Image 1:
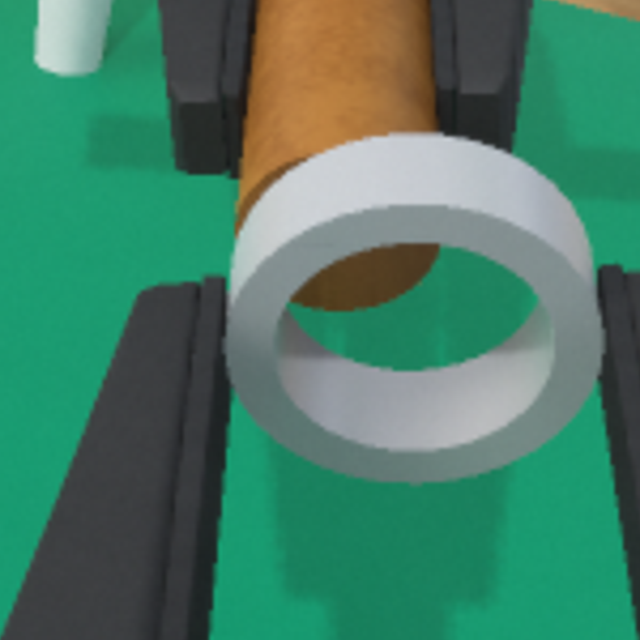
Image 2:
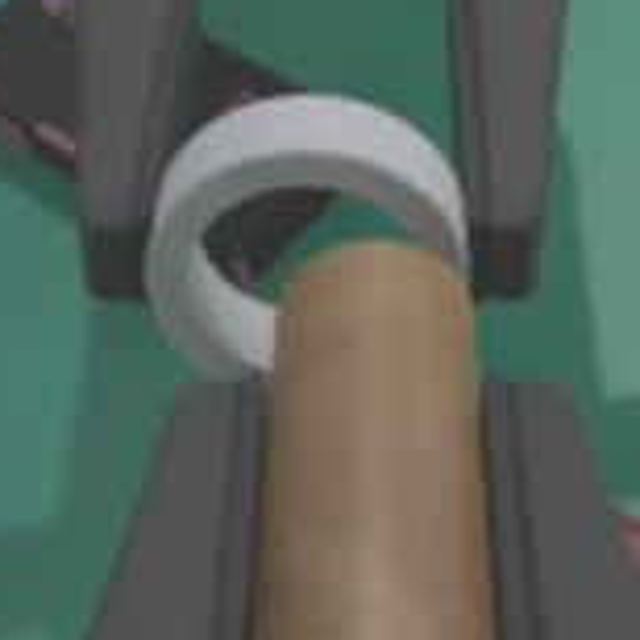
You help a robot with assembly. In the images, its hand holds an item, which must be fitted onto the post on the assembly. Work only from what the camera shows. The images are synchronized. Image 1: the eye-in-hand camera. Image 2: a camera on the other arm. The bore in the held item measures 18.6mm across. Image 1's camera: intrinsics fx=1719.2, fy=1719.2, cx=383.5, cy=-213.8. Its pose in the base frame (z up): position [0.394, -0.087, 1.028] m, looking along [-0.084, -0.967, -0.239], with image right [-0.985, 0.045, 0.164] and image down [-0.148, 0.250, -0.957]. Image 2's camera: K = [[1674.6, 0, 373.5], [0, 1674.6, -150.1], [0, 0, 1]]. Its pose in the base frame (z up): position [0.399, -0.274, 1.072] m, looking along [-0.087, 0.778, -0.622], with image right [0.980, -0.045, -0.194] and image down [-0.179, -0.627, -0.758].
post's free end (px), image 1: (338, 234)
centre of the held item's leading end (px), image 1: (411, 273)
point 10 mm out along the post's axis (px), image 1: (336, 338)
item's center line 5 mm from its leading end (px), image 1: (413, 326)
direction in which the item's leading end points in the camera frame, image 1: [-0.01, -0.46, 0.89]
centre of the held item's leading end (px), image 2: (307, 283)
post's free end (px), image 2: (374, 320)
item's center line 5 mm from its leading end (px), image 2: (309, 241)
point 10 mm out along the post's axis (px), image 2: (374, 234)
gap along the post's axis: 0.41 cm
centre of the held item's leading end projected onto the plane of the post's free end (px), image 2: (305, 320)
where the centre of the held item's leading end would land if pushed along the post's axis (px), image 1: (410, 232)
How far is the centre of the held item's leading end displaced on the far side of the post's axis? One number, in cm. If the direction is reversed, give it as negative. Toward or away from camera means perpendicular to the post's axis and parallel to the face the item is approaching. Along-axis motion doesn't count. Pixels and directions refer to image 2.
0.02
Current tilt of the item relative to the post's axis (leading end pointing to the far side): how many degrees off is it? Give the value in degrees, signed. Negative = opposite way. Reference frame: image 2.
0
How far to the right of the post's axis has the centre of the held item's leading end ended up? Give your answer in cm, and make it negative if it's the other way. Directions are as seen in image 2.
-0.51
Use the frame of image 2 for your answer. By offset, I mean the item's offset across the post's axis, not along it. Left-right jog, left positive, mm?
-5.1 mm
